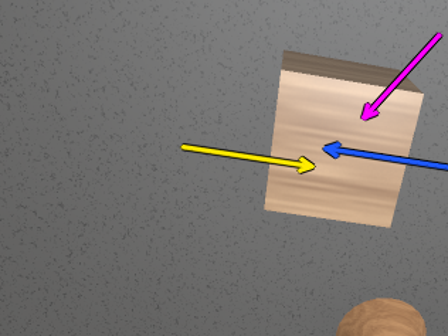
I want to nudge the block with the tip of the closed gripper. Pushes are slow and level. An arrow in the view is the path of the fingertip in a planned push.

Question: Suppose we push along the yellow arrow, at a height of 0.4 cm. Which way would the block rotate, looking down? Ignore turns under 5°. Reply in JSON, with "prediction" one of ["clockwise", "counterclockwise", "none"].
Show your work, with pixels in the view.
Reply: The push goes from (183, 147) to (311, 166).
In the view, it goes mostly right.
The center of mass is at (335, 135). Projected to the push's height, it's at (332, 122).
The push's line passes below the center of mass.
Pushing right, below the center of mass, turns it counterclockwise.
Answer: {"prediction": "counterclockwise"}
